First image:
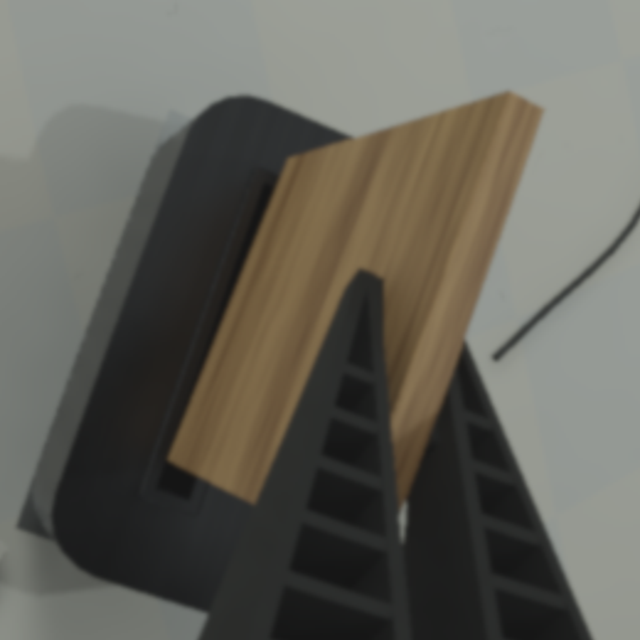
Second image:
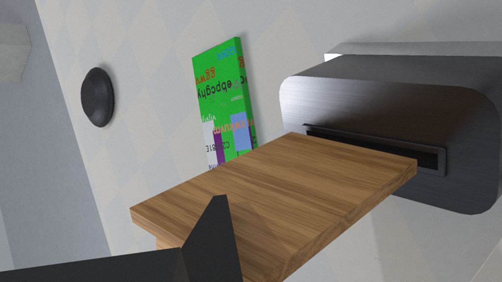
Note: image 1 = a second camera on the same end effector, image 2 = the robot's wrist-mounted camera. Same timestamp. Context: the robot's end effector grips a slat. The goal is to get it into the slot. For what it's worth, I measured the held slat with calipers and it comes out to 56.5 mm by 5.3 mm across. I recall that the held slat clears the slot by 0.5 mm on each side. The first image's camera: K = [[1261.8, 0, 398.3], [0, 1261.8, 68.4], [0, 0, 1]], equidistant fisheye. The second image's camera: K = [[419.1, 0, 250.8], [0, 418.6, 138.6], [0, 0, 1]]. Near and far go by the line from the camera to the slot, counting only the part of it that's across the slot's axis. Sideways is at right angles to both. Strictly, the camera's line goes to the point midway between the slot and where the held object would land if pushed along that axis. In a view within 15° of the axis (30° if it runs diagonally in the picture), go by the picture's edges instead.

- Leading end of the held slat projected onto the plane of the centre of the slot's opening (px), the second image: [353, 145]
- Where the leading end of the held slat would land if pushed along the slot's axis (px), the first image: [235, 313]
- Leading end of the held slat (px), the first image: [241, 312]
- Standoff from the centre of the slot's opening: 4 mm
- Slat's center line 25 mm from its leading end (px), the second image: [307, 173]
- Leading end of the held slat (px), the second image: [347, 150]
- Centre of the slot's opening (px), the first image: [226, 340]
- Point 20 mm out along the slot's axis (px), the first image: [256, 339]
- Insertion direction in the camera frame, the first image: [-0.37, 0.21, 0.91]
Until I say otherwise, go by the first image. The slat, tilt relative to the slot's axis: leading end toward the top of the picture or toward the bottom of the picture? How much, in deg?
Up, 2°
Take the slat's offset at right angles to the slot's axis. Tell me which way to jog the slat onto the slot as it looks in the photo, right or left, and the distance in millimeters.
Left, 2 millimeters
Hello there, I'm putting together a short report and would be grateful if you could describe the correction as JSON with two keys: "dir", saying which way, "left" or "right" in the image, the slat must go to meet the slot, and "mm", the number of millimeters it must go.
{"dir": "left", "mm": 2}
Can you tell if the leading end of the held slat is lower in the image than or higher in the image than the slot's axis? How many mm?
Higher, 5 mm
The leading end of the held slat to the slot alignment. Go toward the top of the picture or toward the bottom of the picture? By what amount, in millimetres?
Down, 5 mm
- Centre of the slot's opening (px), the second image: [364, 148]
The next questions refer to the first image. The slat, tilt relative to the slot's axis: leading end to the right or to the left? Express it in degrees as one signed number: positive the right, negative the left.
-3
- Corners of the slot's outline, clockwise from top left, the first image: [264, 182], [295, 195], [189, 500], [155, 489]
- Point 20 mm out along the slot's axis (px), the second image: [333, 169]
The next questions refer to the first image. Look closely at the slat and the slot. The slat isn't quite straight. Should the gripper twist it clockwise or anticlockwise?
anticlockwise
